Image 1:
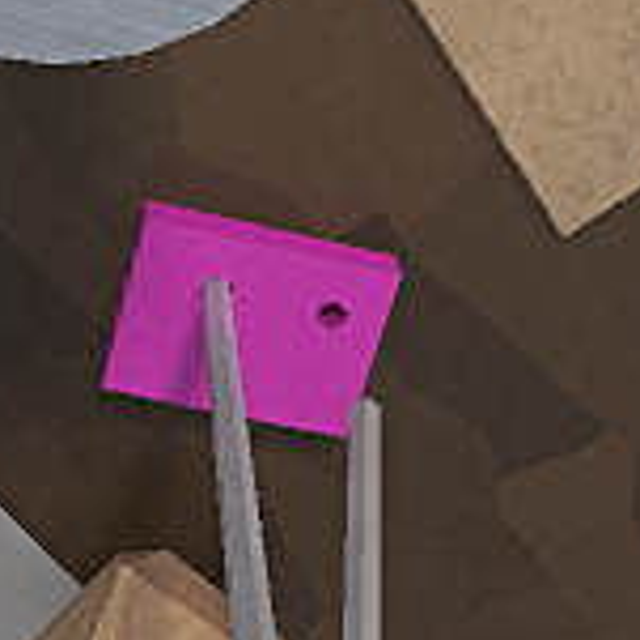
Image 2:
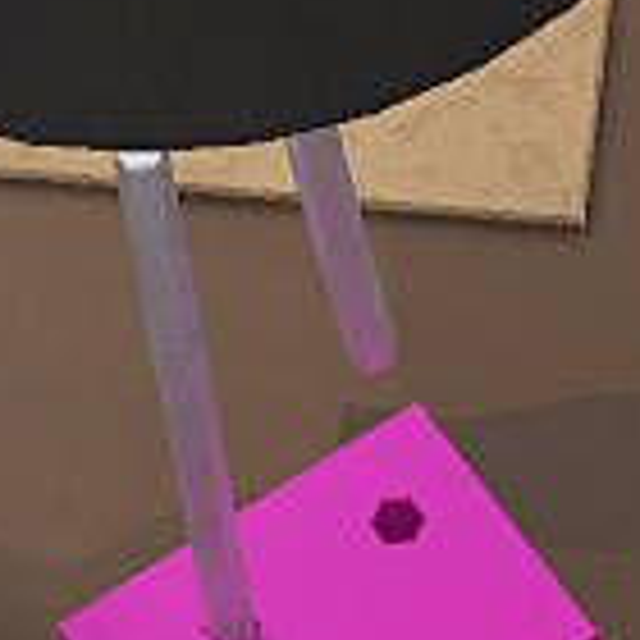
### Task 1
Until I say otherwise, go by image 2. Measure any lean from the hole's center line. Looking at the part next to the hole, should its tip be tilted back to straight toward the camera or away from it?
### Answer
Its tip should be tilted back toward the camera.
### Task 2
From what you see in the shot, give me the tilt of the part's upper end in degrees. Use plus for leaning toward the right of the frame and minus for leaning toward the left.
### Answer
-3°
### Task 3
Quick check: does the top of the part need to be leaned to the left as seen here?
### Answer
No.
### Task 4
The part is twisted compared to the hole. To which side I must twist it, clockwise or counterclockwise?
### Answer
Clockwise
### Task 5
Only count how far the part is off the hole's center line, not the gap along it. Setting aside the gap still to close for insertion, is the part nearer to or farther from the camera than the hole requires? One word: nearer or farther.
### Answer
farther
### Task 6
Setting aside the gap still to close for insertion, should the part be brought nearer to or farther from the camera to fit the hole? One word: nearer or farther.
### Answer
nearer
